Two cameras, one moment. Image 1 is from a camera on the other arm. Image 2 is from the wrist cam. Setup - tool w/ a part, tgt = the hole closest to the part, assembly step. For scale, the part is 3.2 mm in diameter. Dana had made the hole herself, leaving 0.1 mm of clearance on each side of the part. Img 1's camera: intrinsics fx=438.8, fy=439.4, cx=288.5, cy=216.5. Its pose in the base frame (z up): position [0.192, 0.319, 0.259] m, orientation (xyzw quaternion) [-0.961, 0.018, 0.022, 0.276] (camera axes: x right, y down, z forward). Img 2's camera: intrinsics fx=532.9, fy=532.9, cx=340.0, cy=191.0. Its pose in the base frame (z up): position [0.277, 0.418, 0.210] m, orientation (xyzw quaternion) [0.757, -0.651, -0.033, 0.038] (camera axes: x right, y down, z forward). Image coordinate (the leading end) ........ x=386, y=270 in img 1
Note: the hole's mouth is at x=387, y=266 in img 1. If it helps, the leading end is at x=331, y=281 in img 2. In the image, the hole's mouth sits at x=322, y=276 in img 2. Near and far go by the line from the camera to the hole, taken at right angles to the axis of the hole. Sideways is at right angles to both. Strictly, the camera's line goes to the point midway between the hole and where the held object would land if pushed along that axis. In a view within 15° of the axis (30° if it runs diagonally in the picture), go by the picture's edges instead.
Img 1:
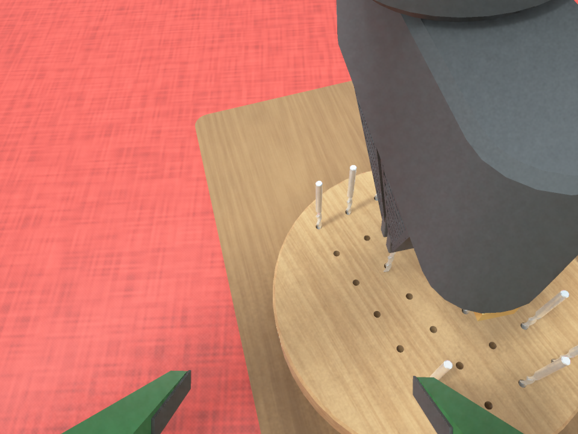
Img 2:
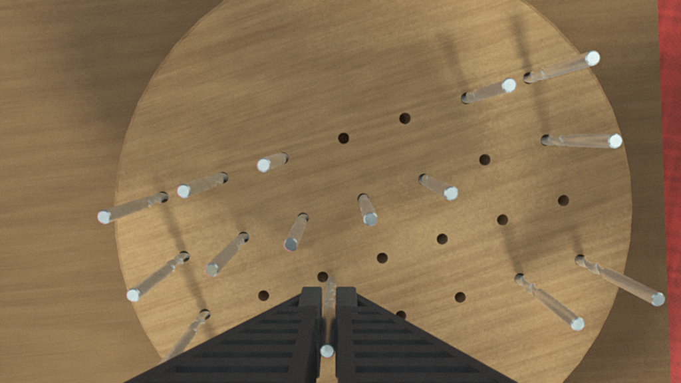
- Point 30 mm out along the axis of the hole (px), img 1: x=396, y=237
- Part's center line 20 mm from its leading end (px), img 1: x=392, y=252
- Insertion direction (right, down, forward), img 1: [0.05, 0.53, 0.85]
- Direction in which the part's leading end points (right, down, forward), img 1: [0.05, 0.53, 0.85]
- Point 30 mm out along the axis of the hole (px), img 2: x=318, y=308
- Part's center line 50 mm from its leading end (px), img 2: x=327, y=344
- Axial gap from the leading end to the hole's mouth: 0.1 mm
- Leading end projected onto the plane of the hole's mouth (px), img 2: x=331, y=281
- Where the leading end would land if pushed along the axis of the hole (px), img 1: x=386, y=271
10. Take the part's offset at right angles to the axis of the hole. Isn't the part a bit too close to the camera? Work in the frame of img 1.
Yes
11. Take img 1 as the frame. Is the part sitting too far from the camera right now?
No
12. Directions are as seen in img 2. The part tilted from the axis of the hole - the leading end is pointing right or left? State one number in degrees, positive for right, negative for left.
0
